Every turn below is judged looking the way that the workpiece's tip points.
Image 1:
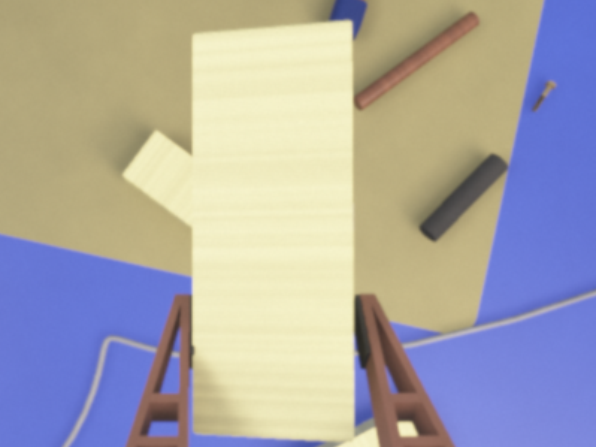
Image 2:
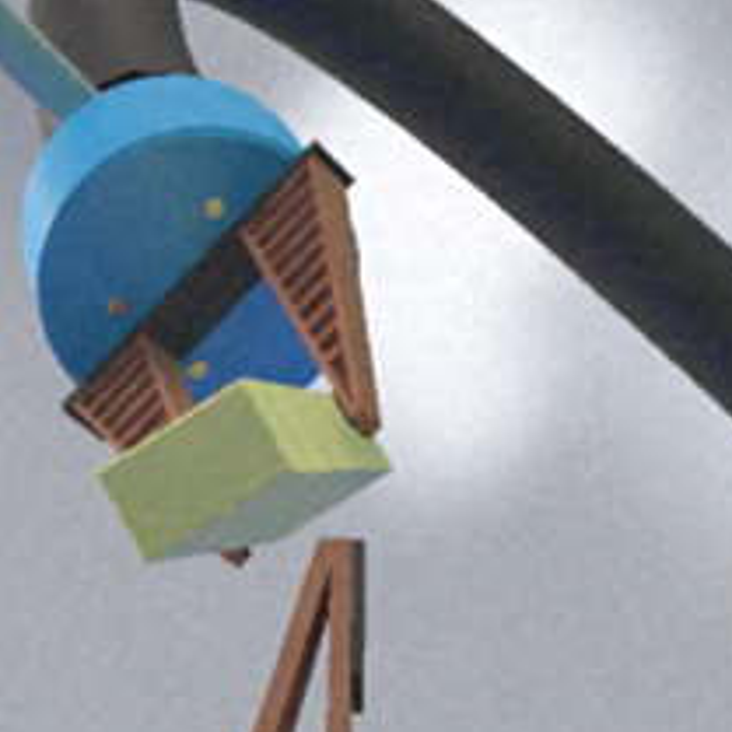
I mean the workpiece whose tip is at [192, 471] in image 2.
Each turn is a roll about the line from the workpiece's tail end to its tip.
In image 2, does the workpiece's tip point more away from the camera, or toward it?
Toward
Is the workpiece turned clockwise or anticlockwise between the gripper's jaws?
Anticlockwise
